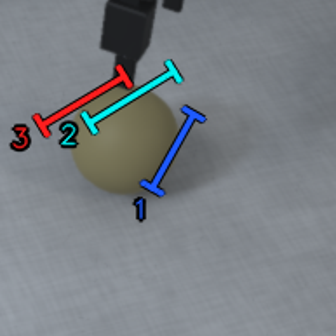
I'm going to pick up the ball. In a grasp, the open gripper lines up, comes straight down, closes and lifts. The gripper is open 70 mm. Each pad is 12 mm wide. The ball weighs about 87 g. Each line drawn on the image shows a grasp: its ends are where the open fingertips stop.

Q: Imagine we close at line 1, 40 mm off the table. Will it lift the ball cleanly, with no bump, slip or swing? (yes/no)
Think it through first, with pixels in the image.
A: Open fingertips: (152, 188) and (193, 114)
Way in: clear.
The fingers overlap it by 13 mm from their tips.
They meet a corner or a slope.
That's too steep for friction to hold.
Answer: no
